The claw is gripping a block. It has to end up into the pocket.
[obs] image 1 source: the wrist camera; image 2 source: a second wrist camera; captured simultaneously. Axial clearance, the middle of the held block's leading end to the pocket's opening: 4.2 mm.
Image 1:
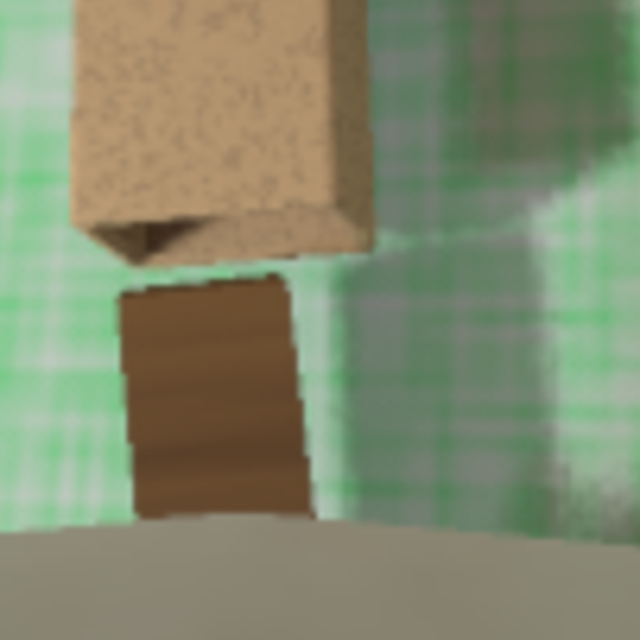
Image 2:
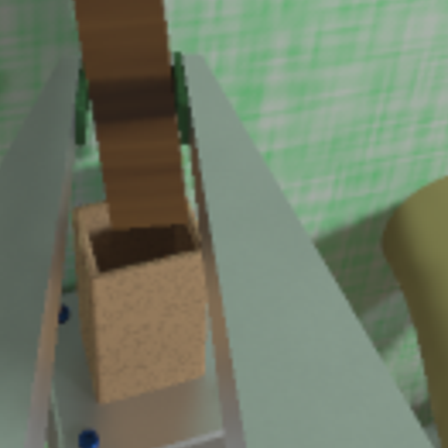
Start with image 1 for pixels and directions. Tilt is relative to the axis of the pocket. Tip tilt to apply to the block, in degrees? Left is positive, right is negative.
-5°

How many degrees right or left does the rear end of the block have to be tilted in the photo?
5° left.

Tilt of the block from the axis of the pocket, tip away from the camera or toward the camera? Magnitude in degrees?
Toward, 3 degrees

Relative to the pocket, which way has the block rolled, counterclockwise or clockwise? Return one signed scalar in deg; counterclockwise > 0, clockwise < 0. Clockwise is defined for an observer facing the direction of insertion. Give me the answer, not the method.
-15
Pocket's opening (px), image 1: [228, 239]
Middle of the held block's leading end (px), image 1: [202, 288]
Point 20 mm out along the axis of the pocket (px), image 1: [231, 472]
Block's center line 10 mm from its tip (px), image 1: [213, 403]
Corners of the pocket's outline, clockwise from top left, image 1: [97, 228], [320, 210], [351, 249], [146, 265]
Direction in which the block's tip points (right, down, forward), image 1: [-0.11, -0.96, 0.24]
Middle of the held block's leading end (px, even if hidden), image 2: [149, 211]
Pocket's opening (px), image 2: [138, 229]
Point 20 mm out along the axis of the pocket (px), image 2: [136, 153]
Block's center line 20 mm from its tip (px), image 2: [138, 130]
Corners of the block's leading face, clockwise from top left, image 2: [117, 199], [182, 194], [184, 223], [116, 229]
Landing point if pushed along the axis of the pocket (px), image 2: [150, 226]
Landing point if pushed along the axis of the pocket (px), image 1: [201, 241]
